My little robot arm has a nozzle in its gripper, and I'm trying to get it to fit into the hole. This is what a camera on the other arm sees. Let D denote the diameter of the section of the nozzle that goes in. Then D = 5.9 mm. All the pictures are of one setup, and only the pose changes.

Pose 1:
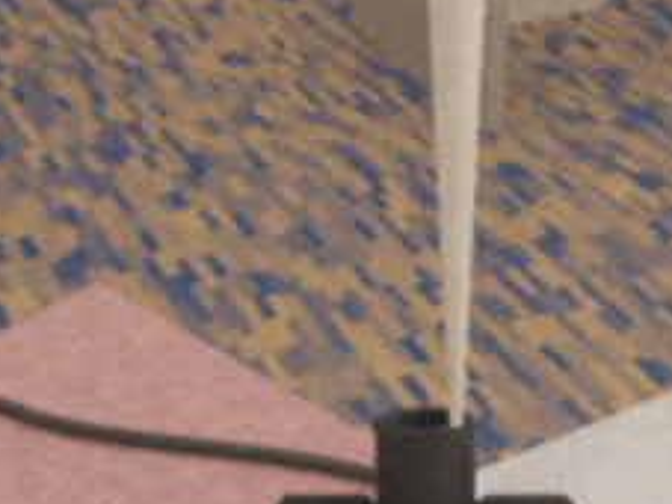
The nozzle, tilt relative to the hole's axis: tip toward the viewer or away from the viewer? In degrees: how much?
3° toward
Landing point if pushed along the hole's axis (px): (456, 433)
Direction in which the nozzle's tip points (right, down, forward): [-0.01, 1.00, 0.09]

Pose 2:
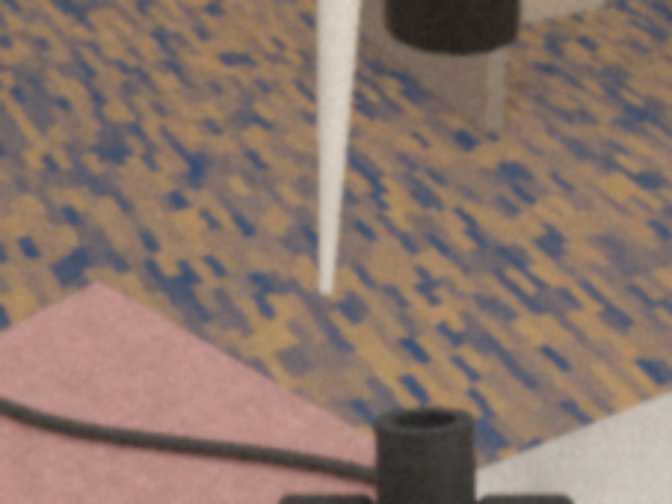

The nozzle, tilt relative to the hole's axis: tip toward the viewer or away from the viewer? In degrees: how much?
26° toward
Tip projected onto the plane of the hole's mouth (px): (330, 436)
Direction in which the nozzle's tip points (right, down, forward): [0.02, 0.95, -0.31]

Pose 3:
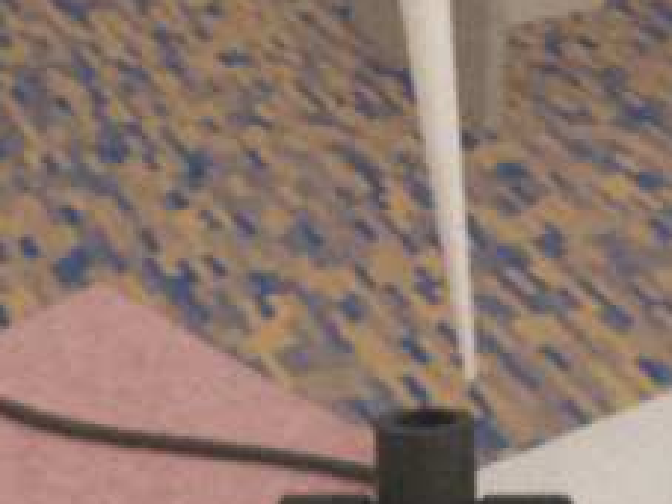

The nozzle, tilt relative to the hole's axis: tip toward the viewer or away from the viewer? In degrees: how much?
21° toward
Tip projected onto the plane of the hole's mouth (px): (471, 415)
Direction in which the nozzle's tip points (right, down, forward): [0.14, 0.97, -0.21]

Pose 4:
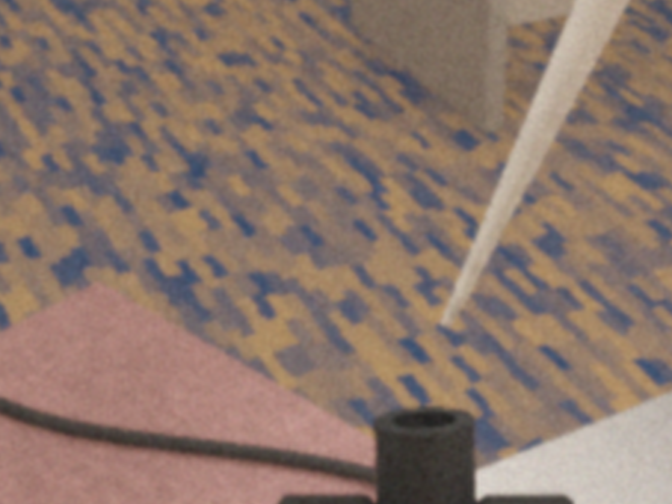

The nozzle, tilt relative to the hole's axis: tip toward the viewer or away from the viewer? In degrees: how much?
1° toward
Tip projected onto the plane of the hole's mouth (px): (446, 415)
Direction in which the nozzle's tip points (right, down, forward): [-0.44, 0.90, 0.06]

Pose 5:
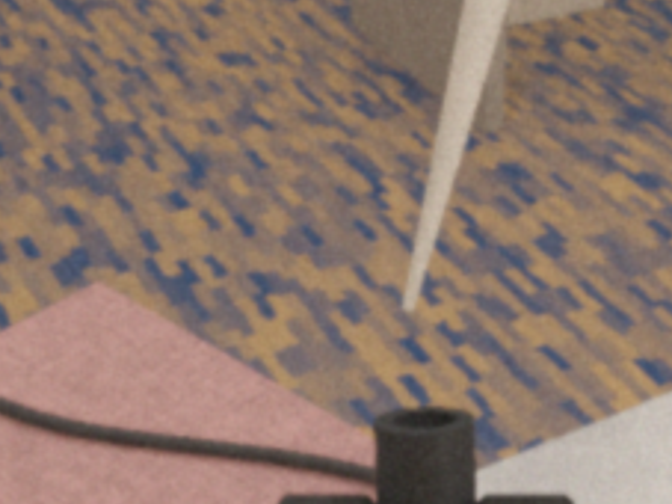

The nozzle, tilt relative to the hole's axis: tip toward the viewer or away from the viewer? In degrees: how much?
10° toward
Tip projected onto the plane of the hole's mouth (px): (409, 413)
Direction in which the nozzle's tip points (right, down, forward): [-0.24, 0.97, -0.07]

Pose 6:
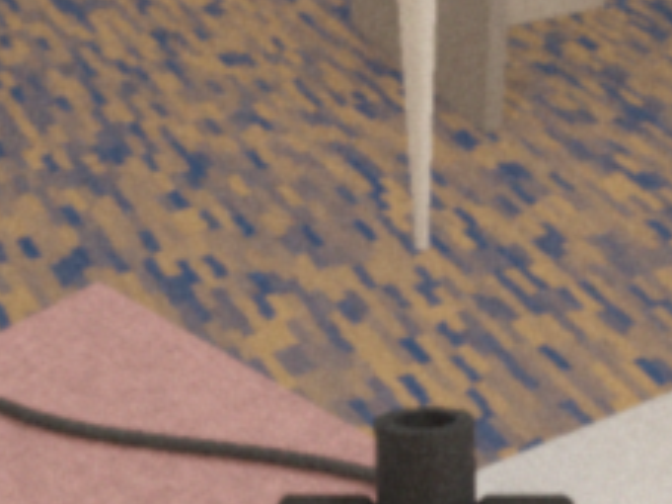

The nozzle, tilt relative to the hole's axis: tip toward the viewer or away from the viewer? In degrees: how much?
0°
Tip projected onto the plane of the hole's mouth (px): (424, 419)
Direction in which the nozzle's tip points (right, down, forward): [0.00, 0.99, 0.14]

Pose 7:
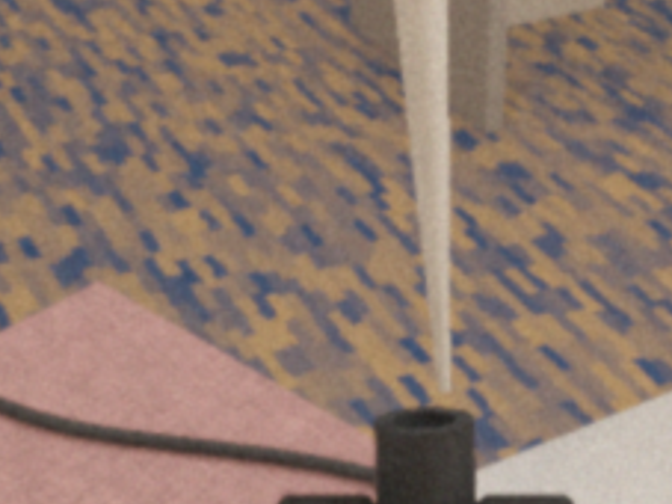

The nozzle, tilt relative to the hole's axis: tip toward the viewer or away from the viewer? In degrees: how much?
2° away
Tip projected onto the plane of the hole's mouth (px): (444, 428)
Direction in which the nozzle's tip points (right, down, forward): [0.04, 0.98, 0.17]
